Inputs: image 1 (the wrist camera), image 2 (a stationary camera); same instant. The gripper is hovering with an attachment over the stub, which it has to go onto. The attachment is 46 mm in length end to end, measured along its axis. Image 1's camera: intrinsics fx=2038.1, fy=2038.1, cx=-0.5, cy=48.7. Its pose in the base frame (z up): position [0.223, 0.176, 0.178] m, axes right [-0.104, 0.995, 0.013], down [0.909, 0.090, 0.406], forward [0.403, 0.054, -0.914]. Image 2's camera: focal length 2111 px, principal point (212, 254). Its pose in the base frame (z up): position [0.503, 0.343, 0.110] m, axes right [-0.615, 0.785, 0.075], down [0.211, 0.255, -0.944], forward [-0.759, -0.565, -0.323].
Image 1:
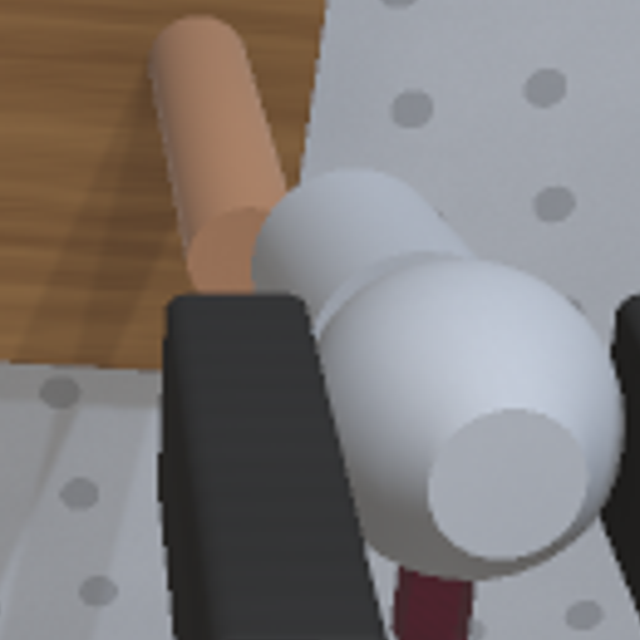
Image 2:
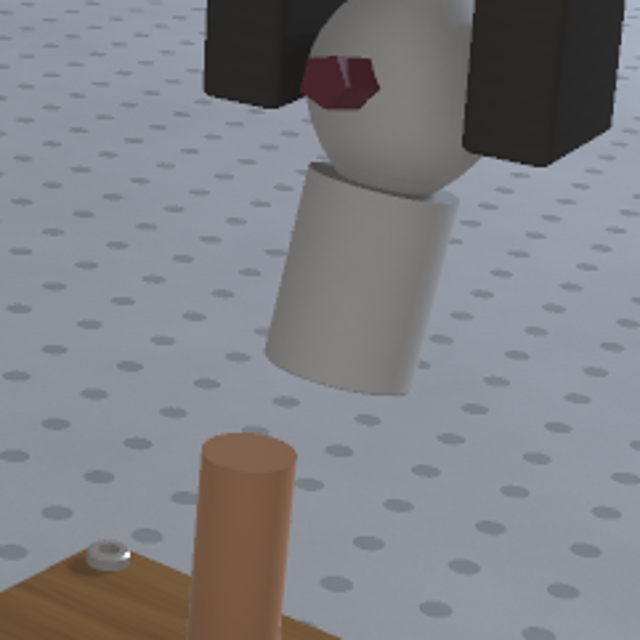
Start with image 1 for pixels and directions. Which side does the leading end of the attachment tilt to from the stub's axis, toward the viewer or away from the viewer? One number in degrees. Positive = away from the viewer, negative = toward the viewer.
+9

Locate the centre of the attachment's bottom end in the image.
(348, 262)

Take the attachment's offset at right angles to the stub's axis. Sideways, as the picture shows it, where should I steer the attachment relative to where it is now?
Further left

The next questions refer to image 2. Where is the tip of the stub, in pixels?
(249, 452)

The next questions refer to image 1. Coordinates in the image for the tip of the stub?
(246, 259)

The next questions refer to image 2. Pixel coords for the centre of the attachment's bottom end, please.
(337, 370)

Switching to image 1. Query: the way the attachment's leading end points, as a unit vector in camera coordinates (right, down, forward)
[-0.07, -0.23, 0.97]

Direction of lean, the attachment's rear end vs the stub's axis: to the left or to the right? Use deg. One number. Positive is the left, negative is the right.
-6

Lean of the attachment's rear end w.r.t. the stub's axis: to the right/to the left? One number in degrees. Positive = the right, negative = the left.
+6

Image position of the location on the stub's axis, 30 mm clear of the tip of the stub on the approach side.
(291, 442)

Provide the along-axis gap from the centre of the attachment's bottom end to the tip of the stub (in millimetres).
10.7 mm

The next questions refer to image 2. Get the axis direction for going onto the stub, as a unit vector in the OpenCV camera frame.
[-0.07, 0.94, 0.32]

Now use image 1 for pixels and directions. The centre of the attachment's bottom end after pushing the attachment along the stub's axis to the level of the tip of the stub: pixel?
(329, 206)

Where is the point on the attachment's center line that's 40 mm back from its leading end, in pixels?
(482, 449)

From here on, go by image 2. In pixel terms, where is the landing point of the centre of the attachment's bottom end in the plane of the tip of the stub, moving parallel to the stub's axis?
(329, 454)

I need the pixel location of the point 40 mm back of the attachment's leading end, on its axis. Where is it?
(420, 35)

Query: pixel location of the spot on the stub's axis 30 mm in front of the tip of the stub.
(270, 209)

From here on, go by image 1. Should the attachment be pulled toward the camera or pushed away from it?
pushed

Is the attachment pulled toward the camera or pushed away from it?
pulled
